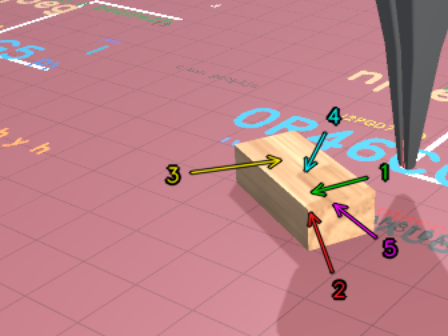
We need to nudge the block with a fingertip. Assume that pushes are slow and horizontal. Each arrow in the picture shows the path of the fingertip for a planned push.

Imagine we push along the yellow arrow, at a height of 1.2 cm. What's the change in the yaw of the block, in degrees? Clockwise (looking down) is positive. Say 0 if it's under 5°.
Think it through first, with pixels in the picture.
The push goes from [191, 172] to [279, 160].
In the picture, it goes mostly right.
The center of mass is at [301, 186].
The push's line passes above the center of mass.
Pushing right, above the center of mass, turns it clockwise.
Answer: 24
